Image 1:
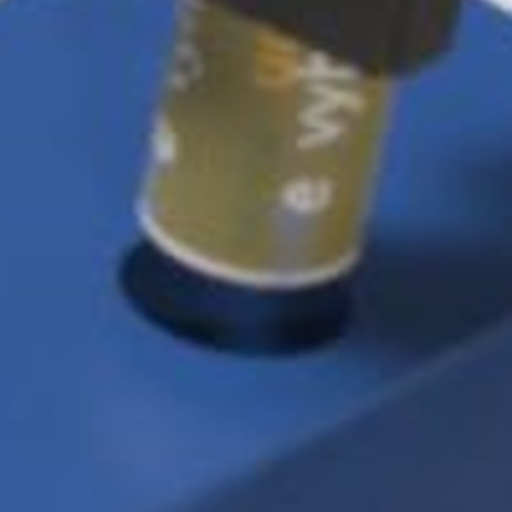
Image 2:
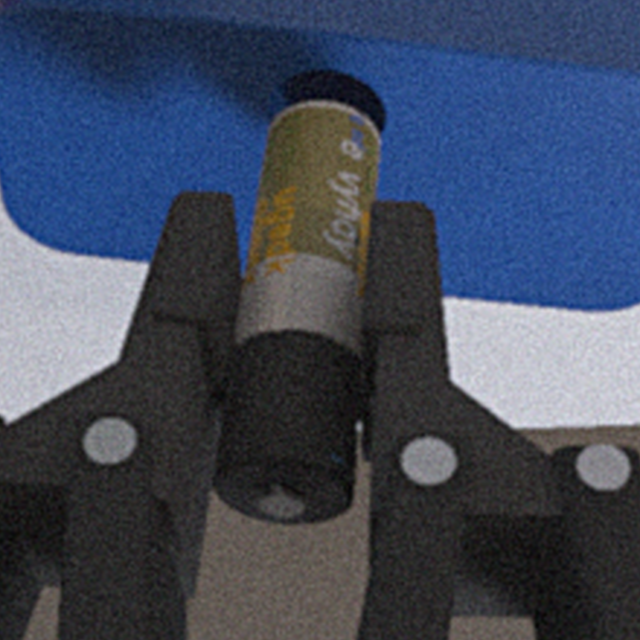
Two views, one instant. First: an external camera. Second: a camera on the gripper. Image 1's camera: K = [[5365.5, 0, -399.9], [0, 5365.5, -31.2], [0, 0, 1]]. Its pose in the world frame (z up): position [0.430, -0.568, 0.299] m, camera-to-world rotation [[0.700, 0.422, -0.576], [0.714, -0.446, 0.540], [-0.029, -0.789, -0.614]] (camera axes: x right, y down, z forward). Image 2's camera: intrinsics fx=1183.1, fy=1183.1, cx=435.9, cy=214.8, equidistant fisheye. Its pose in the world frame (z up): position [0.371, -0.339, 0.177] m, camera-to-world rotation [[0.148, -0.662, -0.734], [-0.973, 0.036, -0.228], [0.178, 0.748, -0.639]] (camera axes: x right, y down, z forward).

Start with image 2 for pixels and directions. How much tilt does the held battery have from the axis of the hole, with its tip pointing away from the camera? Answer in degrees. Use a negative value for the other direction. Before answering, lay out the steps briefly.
If it were straight, the held battery would be seen about 45° from end-on
It's seen about 45° from end-on
Its back end leans 45 - 45 = 0°
Answer: 0
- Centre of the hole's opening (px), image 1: (235, 291)
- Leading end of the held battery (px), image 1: (249, 227)
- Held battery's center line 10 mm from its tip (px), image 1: (276, 95)
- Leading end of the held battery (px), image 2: (323, 141)
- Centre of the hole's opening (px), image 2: (326, 115)
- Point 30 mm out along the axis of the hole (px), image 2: (304, 298)
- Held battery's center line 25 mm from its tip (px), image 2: (304, 298)
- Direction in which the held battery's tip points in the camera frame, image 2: [0.02, -0.74, 0.67]
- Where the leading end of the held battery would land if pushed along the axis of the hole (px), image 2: (326, 114)
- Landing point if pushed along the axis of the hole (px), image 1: (235, 291)
